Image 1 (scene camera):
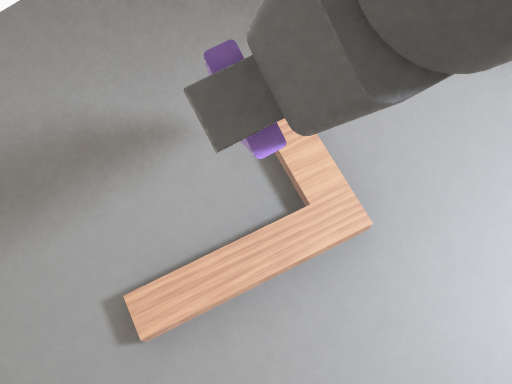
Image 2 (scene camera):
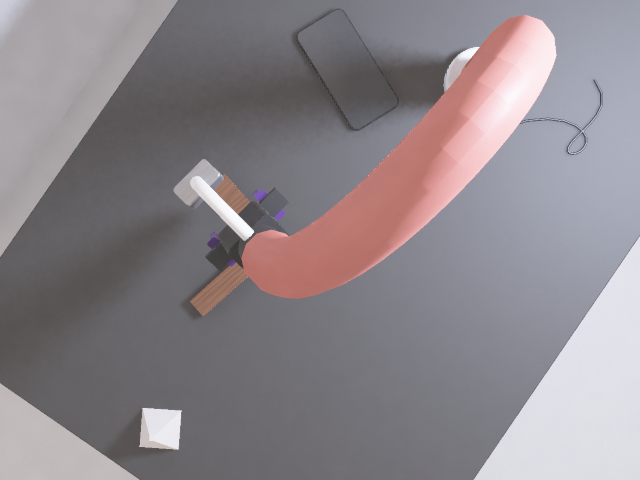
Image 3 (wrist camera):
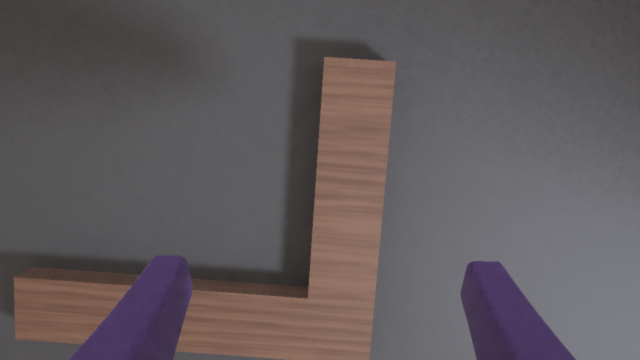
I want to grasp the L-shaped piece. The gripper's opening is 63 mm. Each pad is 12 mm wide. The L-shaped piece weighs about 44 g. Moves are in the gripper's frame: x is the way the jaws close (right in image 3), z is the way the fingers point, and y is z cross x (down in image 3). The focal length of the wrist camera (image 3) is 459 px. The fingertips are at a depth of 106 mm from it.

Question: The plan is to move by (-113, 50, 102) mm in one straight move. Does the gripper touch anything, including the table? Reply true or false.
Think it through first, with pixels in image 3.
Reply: Path of the gripper's tip: (326, 276) to (91, 193)
Height above the table: 82 mm to -31 mm
After 113 mm, a finger hits the table at (45, 215).
Answer: true
